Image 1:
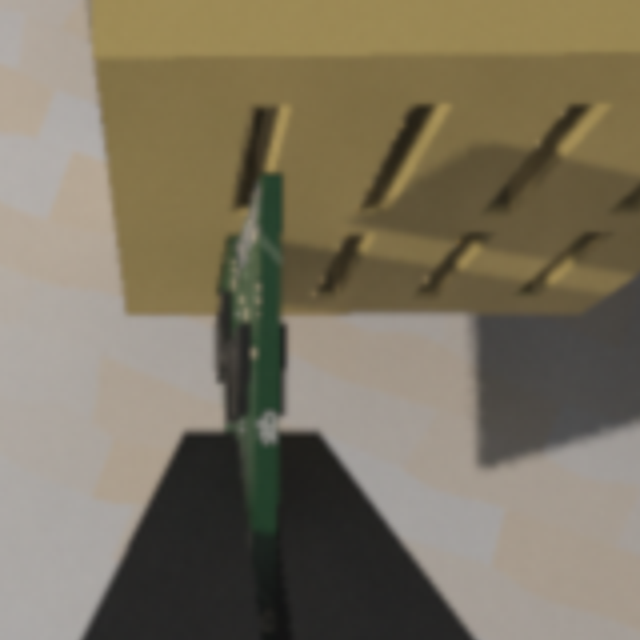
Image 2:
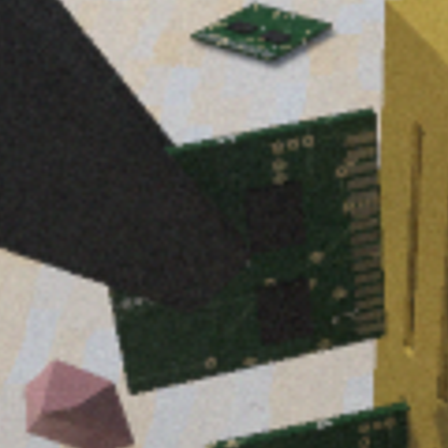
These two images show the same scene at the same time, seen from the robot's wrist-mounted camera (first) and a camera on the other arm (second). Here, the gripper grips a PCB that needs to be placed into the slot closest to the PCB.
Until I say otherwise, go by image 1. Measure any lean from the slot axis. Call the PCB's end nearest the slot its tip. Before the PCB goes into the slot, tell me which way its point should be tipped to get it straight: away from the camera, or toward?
Away

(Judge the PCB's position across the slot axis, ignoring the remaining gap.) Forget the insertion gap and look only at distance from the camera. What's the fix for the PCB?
Move it away from the camera.

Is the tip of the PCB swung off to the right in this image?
Yes.

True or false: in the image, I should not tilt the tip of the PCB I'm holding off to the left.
False
